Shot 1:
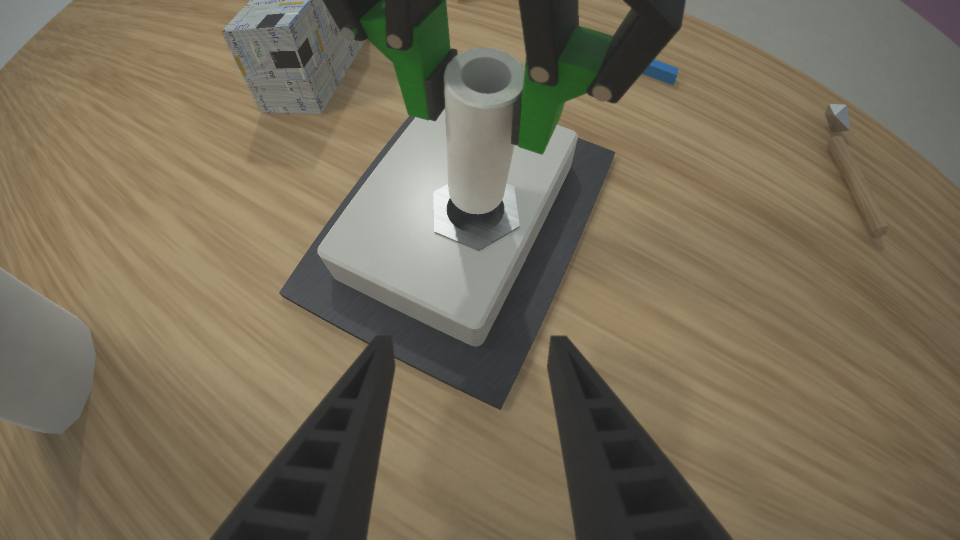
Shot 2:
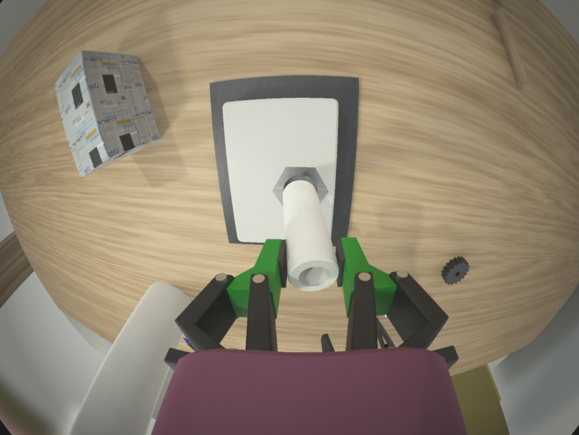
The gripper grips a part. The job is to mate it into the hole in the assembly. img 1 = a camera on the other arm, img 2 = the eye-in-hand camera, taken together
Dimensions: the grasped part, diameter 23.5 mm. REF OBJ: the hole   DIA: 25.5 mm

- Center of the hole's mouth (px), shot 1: (475, 208)
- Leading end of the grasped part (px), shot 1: (476, 188)
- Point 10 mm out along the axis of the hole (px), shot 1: (474, 194)
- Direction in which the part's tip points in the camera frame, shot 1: [-0.03, 0.27, 0.96]
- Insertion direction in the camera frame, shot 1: [0.03, 0.43, 0.90]
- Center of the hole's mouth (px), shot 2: (300, 191)
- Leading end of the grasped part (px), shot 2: (299, 195)
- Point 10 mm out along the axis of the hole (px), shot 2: (299, 196)
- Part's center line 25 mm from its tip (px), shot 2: (303, 216)
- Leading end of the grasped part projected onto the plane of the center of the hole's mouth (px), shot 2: (300, 189)
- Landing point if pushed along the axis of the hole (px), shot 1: (477, 205)

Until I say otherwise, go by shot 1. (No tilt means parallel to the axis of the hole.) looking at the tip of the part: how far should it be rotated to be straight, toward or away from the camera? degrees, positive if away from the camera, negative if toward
-10°

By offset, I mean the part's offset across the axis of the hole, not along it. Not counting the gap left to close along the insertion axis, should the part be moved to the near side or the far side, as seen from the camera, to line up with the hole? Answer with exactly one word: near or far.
near

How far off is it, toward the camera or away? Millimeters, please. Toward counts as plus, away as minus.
-1.6 mm

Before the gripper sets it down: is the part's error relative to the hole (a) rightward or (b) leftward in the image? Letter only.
a

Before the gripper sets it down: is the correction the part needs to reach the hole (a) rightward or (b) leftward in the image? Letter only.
b

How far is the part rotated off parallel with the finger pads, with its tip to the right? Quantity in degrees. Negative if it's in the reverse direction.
-7

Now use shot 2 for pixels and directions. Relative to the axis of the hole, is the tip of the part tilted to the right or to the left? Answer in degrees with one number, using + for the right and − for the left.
-8

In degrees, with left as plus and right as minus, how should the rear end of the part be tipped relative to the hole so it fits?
+8°
